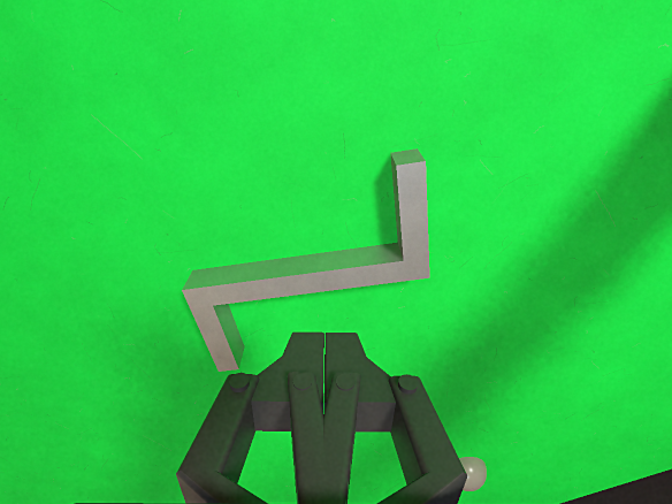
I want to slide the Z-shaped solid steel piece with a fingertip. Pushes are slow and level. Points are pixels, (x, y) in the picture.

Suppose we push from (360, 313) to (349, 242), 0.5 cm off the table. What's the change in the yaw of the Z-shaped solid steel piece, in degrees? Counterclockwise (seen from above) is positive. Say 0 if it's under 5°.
14
